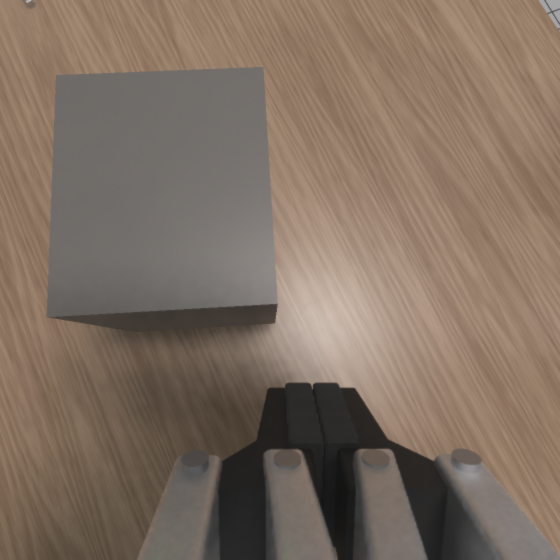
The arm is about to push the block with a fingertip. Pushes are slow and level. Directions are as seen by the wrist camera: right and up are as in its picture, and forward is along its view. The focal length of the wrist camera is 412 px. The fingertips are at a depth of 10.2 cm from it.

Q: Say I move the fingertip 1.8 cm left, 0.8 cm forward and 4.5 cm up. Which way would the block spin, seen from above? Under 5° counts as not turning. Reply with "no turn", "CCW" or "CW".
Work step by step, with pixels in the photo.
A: The push goes from (310, 425) to (242, 245).
In the photo, it goes mostly up.
The center of mass is at (187, 223). Projected to the push's height, it's at (166, 191).
The push's line passes right of the center of mass.
Pushing up, right of the center of mass, turns it counterclockwise.
Answer: CCW

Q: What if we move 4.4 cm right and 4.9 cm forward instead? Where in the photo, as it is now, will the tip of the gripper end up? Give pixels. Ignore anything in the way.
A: (420, 378)

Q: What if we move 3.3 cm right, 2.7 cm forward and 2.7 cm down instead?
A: (410, 480)

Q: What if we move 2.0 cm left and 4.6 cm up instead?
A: (232, 239)

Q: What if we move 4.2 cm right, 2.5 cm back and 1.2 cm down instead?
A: (543, 534)

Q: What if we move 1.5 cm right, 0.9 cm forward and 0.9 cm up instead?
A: (363, 379)
